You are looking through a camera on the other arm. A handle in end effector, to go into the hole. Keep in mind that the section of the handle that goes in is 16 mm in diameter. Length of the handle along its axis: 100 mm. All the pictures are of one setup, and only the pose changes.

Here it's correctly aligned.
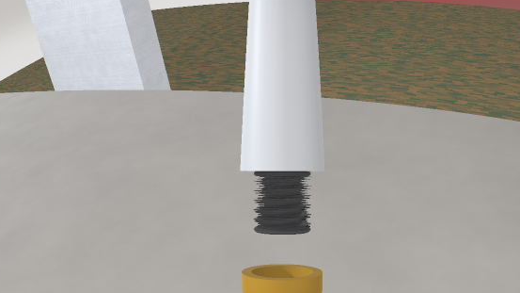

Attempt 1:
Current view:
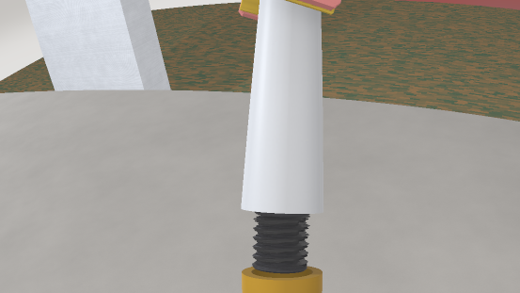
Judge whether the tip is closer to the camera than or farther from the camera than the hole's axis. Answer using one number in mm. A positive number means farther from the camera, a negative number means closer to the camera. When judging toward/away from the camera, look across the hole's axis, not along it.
+2.7
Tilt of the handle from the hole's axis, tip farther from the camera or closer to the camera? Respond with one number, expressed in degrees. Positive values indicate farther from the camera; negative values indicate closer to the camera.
0

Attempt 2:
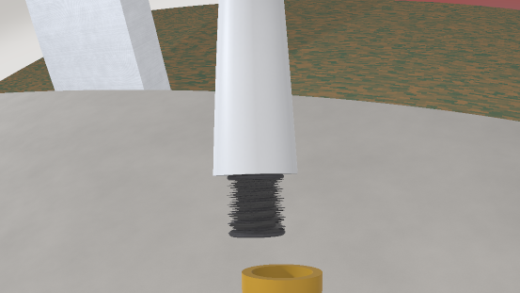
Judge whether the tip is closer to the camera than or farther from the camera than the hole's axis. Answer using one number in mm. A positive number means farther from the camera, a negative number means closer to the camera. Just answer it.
-0.7
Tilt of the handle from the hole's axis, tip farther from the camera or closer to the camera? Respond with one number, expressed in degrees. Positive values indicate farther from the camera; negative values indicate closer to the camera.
-1

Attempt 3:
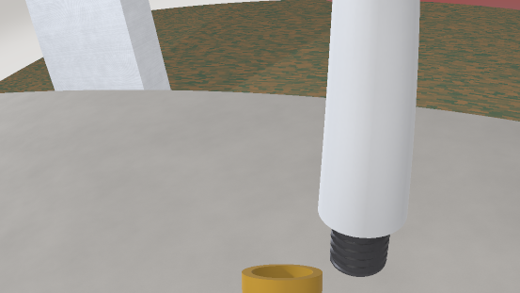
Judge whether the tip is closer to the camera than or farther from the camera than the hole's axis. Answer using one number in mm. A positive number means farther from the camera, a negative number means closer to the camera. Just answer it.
-0.1
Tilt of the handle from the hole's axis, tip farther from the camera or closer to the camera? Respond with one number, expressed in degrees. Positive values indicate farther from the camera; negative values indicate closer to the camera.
+31
